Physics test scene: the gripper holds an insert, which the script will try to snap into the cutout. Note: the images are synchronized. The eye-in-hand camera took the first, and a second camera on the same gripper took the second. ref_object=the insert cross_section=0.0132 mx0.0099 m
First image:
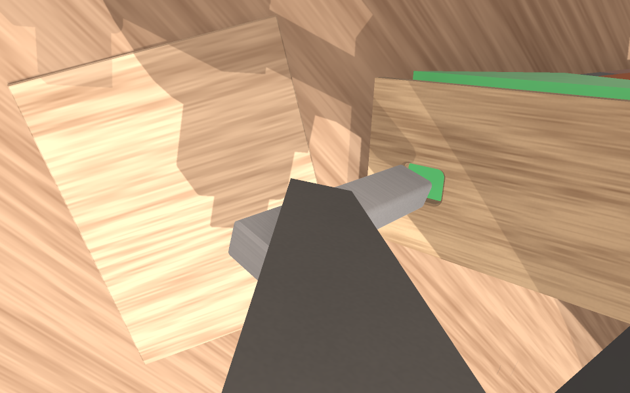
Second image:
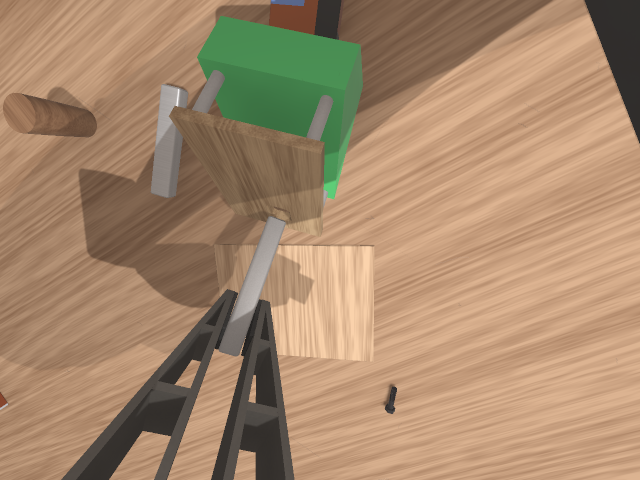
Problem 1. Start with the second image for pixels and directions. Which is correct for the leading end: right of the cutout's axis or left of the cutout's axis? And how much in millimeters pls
left, 0.1 mm
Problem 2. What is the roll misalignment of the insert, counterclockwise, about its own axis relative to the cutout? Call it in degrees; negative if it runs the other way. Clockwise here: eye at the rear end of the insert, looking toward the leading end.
-17
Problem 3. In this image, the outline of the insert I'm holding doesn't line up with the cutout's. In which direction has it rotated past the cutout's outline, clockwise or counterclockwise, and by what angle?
Clockwise, 17°.
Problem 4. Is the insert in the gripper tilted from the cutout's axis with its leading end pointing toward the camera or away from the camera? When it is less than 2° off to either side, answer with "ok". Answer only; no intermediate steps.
ok
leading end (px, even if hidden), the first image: [411, 185]
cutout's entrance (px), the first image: [420, 183]
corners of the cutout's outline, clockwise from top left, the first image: [402, 161], [444, 171], [439, 206], [398, 195]
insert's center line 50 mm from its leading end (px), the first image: [307, 229]
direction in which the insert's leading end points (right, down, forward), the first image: [0.66, -0.24, 0.72]
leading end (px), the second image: [276, 221]
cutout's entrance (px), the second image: [279, 213]
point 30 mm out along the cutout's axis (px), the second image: [260, 265]
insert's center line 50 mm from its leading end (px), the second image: [242, 312]
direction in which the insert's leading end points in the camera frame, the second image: [0.28, -0.91, 0.32]
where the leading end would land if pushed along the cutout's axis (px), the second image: [279, 213]
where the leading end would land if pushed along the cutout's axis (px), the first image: [418, 182]
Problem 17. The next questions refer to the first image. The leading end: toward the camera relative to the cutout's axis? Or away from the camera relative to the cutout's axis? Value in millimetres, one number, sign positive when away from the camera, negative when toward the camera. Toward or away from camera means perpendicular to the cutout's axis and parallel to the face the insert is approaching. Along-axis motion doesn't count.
0.4
